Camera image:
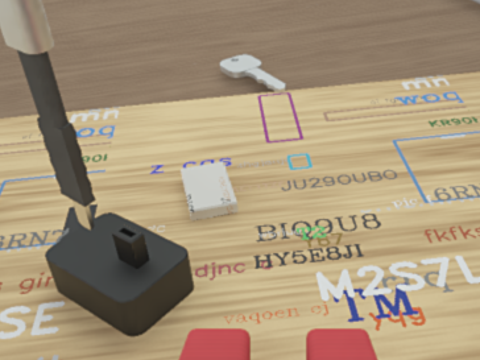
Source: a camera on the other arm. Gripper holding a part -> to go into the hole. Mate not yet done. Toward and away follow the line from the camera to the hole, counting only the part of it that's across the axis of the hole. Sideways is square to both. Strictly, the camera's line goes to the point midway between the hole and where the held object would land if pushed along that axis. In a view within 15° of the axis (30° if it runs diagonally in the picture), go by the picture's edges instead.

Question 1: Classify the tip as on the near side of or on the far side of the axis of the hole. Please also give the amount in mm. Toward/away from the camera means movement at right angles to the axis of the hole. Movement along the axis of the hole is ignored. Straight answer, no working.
2.9 mm to the near side
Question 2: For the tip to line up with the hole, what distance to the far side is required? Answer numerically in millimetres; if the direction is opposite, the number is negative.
2.9
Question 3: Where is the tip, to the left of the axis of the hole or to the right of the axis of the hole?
Left
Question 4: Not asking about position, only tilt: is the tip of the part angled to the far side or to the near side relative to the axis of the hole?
Far side
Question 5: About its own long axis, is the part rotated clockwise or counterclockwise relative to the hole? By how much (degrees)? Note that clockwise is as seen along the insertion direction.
Unclear from this view: somewhere between 19.0 degrees clockwise and 13.0 degrees counterclockwise. I'd look again from closer, or from another side.
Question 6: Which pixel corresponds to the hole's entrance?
[127, 232]
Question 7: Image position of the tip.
[87, 226]
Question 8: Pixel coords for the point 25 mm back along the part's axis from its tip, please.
[62, 147]
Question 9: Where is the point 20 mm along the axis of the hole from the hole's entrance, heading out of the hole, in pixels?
[111, 170]
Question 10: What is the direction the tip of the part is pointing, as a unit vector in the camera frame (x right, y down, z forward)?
[0.03, 0.76, 0.64]
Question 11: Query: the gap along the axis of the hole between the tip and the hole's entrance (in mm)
7.2
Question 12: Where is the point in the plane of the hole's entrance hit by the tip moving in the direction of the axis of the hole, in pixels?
[94, 248]
